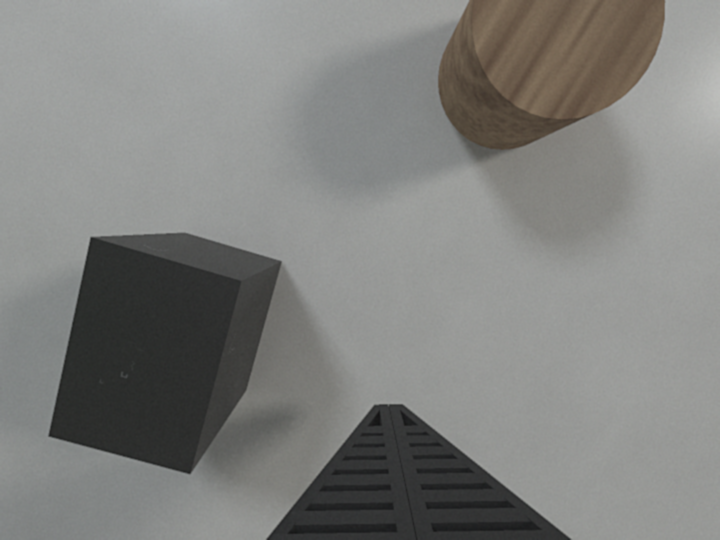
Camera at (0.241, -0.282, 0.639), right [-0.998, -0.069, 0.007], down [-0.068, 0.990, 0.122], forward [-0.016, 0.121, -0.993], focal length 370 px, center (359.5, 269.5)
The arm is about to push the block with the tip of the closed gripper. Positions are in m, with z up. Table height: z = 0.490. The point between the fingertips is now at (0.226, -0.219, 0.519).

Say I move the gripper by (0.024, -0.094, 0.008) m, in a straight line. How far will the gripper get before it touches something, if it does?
All the way
